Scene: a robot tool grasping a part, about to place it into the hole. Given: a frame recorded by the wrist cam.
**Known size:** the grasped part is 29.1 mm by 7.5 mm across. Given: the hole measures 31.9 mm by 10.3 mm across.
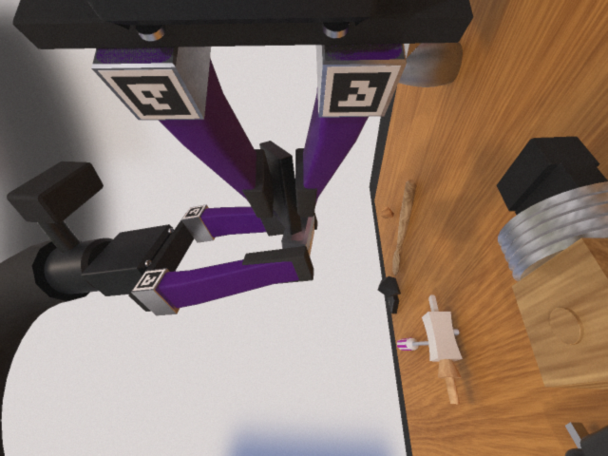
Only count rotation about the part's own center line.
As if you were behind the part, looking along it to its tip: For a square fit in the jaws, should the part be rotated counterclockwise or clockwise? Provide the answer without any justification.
Clockwise
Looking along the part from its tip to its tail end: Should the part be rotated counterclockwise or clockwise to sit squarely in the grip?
Counterclockwise
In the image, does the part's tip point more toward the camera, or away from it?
Away
